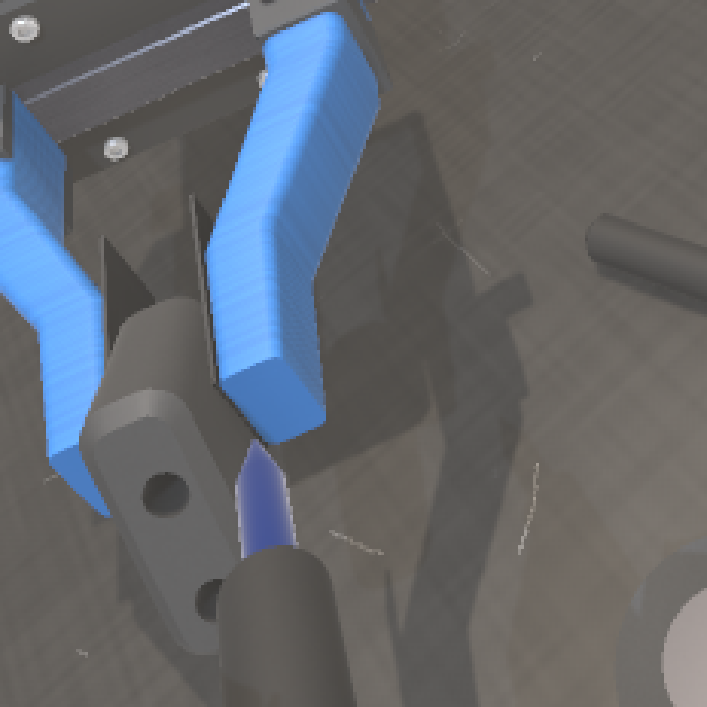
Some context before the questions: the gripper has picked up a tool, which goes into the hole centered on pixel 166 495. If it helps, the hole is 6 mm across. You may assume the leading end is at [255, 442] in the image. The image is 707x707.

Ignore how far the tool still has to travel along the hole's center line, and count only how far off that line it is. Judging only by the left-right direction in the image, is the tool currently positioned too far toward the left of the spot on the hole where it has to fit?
No

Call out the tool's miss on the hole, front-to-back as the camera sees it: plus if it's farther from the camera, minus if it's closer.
-22.1 mm

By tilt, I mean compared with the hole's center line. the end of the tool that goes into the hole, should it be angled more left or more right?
right

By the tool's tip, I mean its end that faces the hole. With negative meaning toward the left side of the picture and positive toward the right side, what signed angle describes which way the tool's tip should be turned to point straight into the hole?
+9°

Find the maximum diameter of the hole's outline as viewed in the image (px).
48

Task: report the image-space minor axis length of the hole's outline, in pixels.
45

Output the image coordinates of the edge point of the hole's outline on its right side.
[189, 499]

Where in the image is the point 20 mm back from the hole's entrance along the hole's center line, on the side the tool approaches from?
[138, 607]

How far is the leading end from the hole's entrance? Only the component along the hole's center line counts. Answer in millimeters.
22.3 mm

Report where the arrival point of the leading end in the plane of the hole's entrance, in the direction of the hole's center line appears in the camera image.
[269, 340]

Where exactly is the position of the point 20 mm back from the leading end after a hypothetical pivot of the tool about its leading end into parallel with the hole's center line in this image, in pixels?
[237, 568]
